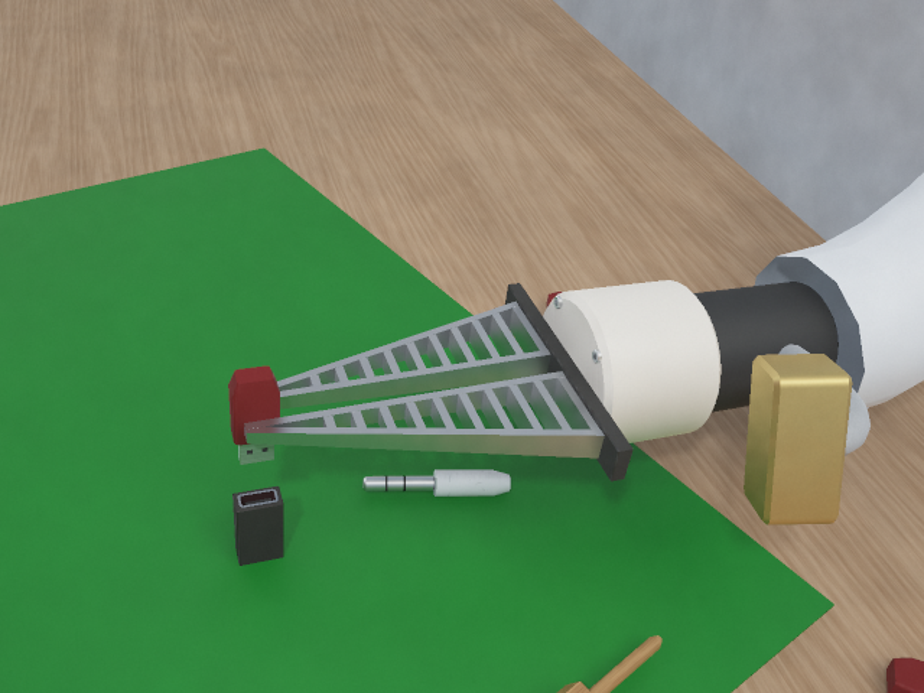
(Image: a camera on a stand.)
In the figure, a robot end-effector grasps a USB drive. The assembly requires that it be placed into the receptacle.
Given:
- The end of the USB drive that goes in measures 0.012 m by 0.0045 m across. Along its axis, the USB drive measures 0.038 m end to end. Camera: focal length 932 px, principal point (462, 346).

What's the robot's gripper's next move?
It's lined up and straight, so guide it straight in.
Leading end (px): (256, 458)
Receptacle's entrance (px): (257, 498)
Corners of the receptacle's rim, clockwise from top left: (239, 496), (273, 490), (276, 500), (241, 506)
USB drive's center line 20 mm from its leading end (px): (255, 416)
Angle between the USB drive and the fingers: 90.0°
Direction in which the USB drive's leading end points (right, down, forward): [-0.11, 0.79, 0.60]
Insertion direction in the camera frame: [-0.11, 0.79, 0.60]
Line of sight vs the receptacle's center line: 43.3°
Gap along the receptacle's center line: 20.4 mm
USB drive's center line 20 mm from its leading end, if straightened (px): (255, 416)
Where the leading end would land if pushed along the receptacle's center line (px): (257, 498)
